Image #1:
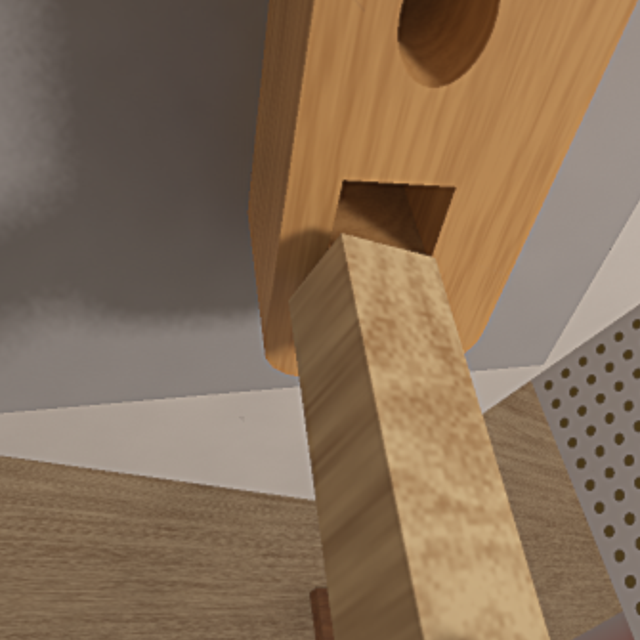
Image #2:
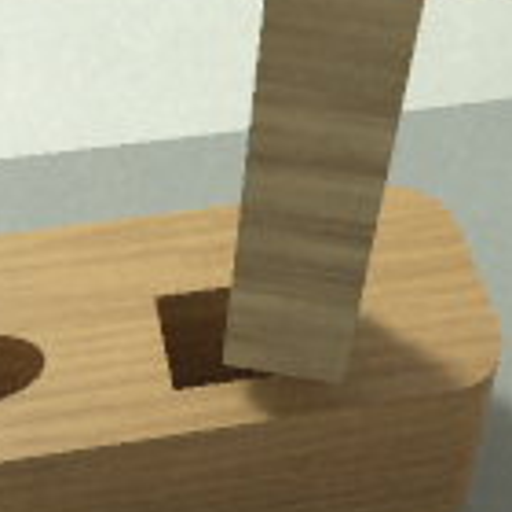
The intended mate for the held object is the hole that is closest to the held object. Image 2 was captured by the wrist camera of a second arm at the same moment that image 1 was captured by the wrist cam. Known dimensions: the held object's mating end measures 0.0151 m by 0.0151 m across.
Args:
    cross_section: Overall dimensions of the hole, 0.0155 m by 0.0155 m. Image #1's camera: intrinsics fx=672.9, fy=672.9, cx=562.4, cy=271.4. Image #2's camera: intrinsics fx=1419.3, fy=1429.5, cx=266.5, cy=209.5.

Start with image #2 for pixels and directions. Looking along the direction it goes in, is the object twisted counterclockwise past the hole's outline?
No.
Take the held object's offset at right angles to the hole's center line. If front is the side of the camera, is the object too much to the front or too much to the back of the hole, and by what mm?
Too much to the front, 0.9 mm.
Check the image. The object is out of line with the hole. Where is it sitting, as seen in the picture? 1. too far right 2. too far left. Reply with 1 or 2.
1
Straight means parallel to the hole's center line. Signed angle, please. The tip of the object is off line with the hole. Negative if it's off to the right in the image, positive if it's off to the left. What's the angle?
4°
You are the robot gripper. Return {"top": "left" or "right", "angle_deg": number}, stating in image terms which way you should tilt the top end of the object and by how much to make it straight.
{"top": "left", "angle_deg": 4}
